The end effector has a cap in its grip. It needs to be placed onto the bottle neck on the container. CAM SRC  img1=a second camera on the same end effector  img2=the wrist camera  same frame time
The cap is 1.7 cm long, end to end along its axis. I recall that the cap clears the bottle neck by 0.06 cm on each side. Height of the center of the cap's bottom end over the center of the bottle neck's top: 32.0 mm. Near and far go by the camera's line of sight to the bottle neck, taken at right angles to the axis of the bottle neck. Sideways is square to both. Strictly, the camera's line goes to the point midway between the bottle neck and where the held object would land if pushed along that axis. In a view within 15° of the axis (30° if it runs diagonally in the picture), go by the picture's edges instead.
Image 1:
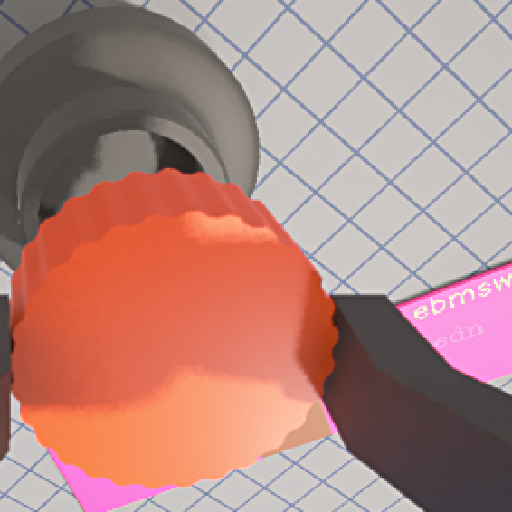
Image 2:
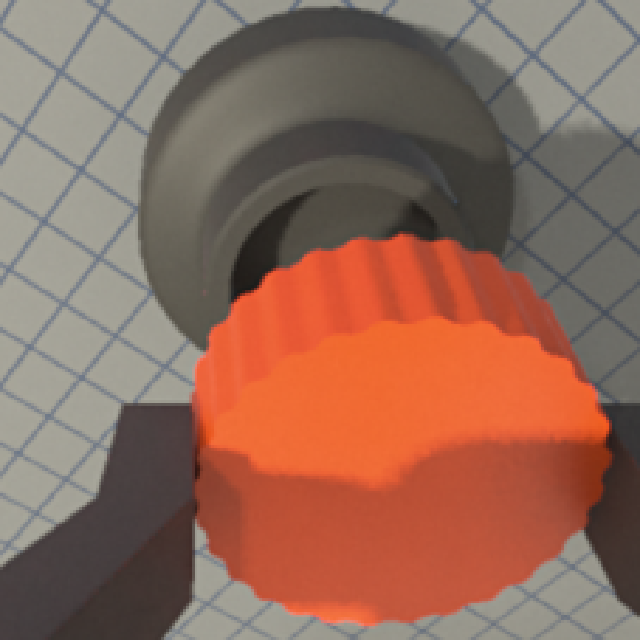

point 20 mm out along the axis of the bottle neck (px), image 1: (141, 264)
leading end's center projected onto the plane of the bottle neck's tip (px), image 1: (124, 222)
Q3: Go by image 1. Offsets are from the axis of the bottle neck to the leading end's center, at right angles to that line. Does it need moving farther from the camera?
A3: No.
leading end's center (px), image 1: (151, 308)
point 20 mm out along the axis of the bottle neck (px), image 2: (359, 360)
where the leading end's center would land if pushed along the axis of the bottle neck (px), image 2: (341, 278)
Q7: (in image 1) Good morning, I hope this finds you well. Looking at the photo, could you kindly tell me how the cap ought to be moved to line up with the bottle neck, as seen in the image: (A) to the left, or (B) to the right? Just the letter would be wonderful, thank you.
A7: B
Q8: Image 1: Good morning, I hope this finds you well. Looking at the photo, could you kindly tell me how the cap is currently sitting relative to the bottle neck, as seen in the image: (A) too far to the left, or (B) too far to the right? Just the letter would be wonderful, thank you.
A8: A
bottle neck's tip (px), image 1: (125, 214)
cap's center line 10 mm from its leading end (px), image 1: (162, 340)
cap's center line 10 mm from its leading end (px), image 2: (388, 453)
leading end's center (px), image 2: (375, 401)
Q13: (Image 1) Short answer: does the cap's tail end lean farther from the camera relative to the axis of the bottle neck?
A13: no
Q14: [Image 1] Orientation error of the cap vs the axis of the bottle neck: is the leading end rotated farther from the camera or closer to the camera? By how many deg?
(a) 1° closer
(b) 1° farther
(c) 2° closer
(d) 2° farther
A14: d
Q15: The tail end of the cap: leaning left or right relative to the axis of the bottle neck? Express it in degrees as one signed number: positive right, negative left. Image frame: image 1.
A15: 1
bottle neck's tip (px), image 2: (339, 287)
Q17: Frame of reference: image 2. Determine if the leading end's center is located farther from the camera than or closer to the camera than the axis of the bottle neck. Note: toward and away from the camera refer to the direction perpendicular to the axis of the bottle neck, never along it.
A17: closer
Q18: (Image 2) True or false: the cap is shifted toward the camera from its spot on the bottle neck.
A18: True
